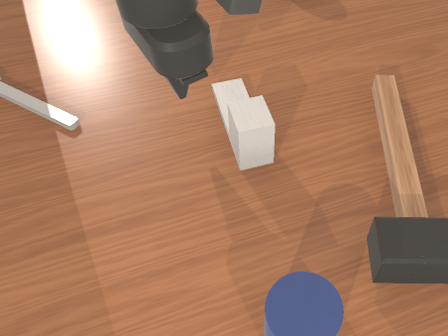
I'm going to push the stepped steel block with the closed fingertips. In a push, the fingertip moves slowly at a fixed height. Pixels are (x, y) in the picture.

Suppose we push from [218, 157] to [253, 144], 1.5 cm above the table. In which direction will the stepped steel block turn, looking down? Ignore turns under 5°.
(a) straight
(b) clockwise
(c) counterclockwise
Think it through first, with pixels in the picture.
In the picture, it goes mostly right.
The center of mass is at [246, 126]. Projected to the push's height, it's at [246, 131].
The push's line passes below the center of mass.
Pushing right, below the center of mass, turns it counterclockwise.
Answer: c
